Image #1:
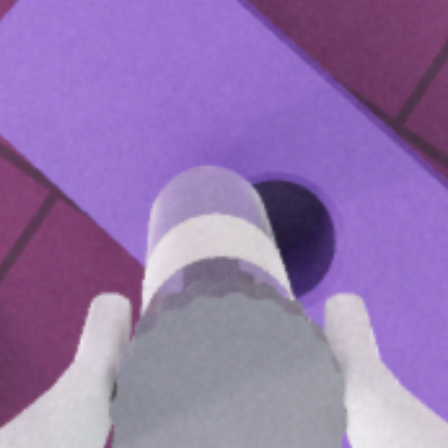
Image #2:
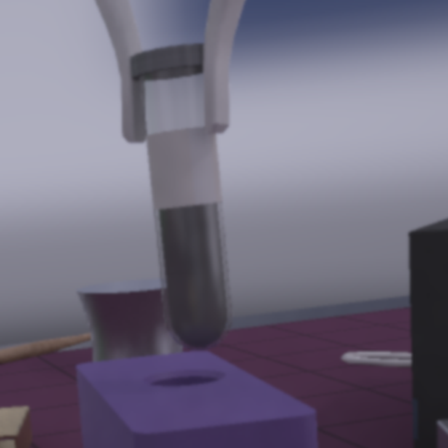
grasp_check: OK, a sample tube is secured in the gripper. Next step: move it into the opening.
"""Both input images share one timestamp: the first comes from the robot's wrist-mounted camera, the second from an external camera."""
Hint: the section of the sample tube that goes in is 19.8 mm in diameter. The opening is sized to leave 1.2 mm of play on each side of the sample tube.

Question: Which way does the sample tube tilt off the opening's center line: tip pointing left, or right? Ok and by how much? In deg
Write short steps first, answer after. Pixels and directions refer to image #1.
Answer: Tip at (206, 212)
50 mm back along its center line: (217, 306)
If it were straight, that would be at (200, 303)
The difference has a component of 17.3 px right
At about 7.57 px/mm, that's 17.3 / 7.57 = 2.3 mm
Its tail end leans asin(2.3 / 50) = 3° that way, so its tip points left
Answer: 3° left
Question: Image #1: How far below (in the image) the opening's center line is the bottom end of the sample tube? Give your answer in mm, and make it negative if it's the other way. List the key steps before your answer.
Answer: Tip at (206, 212), opening at (276, 243)
Gap along the axis ≈ 10.8 mm
Pushed straight in, it lands at (207, 198)
Its miss has a component of 44.7 px up in the image
Scale that way ≈ 5.57 px/mm
Offset = 44.7 / 5.57 = 8.0 mm
Answer: -8.0
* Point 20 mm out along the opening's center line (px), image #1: (281, 275)
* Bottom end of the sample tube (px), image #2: (201, 349)
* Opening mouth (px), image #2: (183, 377)
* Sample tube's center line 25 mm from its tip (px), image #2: (193, 264)
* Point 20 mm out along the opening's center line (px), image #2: (179, 313)
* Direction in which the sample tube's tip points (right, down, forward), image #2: [0.12, 0.98, 0.15]
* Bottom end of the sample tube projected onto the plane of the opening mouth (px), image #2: (203, 385)
